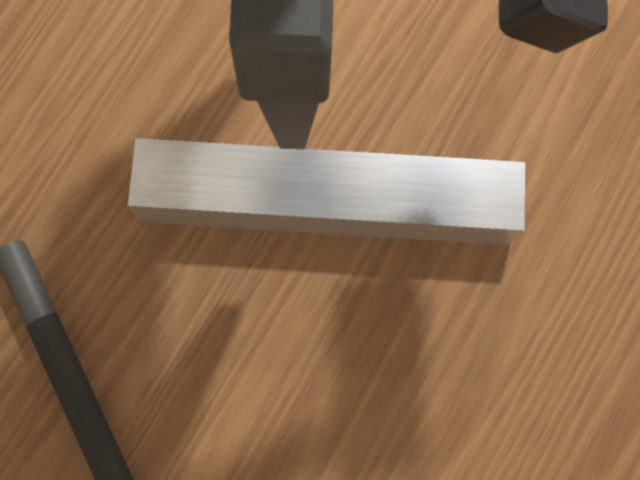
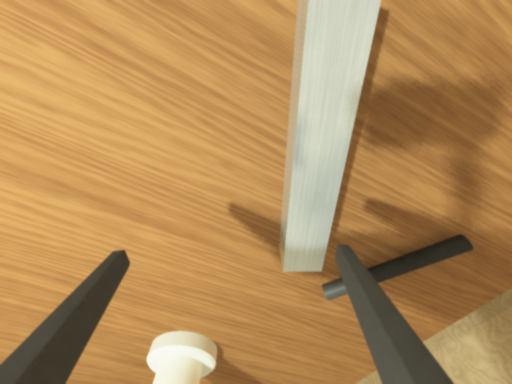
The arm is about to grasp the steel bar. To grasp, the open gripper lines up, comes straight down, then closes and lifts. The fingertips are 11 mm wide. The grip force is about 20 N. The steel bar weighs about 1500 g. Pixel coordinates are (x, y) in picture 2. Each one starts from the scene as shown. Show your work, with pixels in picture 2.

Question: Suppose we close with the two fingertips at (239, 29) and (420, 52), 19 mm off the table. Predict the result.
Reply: Way in: clear.
The fingers overlap it by 13 mm from their tips.
Width at the pads: 34 mm
Once gripped, the pads press on it about 5° from head-on.
Weight: about 1500 g
Center of mass: (312, 163), 72 mm horizontally from the middle of where it's gripped
That's more twist than the pads can resist.
Answer: It swings in the fingers, since they grip too far from its center of mass.

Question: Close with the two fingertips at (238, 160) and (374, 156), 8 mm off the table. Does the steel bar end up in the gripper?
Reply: Way in: clear.
The fingers overlap it by 23 mm from their tips.
Width at the pads: 33 mm
Once gripped, the pads press on it head-on.
Weight: about 1500 g
Center of mass: (312, 163), 1 mm horizontally from the middle of where it's gripped
The pads can hold that.
Answer: Yes.
